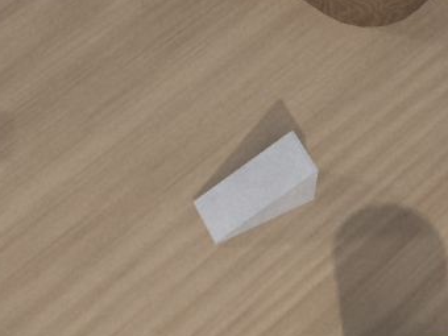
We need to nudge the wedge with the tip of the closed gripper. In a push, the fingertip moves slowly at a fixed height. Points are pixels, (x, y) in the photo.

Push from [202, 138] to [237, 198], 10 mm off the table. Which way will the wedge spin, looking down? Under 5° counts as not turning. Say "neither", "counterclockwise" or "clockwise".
counterclockwise

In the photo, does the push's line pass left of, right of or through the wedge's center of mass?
Left of it

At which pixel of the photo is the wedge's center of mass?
[267, 185]

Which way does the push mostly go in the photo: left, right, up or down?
down
